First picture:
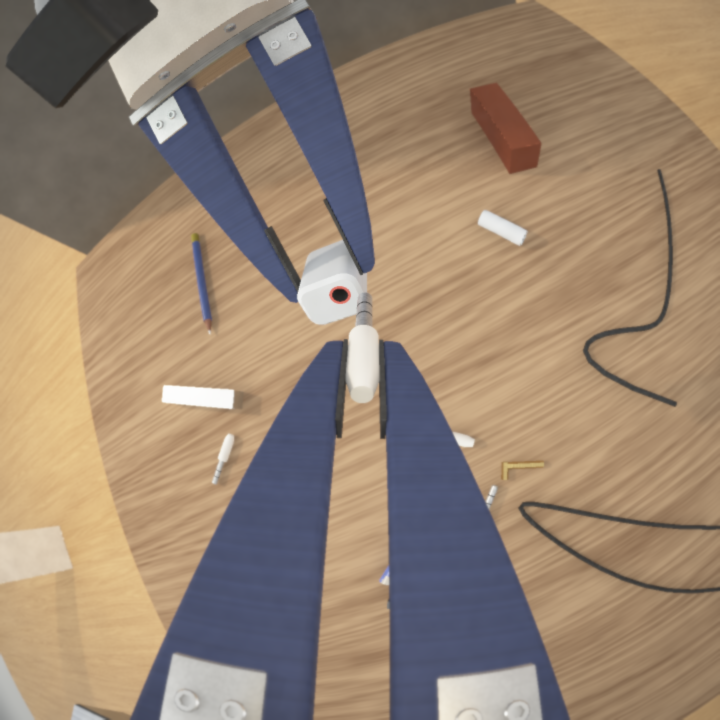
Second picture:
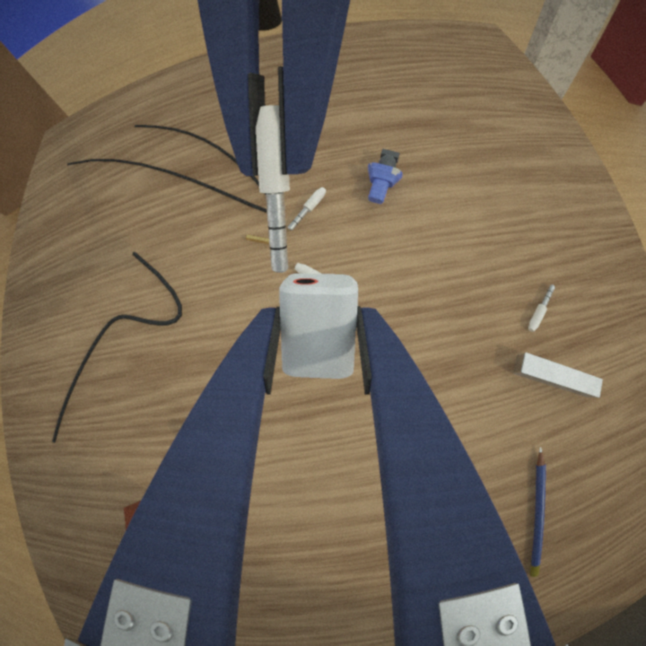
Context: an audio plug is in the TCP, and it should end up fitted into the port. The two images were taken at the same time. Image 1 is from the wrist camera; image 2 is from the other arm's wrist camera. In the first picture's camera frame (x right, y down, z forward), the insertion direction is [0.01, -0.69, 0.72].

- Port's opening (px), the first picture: (340, 295)
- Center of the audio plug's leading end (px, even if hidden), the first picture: (364, 298)
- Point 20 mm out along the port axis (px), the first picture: (337, 324)
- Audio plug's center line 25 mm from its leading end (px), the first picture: (364, 329)
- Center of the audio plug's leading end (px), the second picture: (280, 270)
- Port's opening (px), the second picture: (305, 281)
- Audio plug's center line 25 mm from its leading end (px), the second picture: (275, 204)
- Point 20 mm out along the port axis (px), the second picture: (305, 226)
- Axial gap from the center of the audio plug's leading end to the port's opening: 2.9 mm
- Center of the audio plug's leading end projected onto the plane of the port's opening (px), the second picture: (280, 278)
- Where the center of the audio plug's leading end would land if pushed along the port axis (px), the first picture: (364, 294)
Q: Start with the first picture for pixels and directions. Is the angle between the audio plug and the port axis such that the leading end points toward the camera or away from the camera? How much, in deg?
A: 7 degrees away
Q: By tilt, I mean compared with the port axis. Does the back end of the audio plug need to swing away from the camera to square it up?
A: Yes
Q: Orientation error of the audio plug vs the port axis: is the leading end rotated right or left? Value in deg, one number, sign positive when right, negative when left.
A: 1
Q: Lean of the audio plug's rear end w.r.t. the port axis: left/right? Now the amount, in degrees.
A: 1 degree left
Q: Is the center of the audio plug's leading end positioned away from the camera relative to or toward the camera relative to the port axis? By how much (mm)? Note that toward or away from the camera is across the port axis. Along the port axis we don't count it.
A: 1.0 mm toward
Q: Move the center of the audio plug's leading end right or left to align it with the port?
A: Left
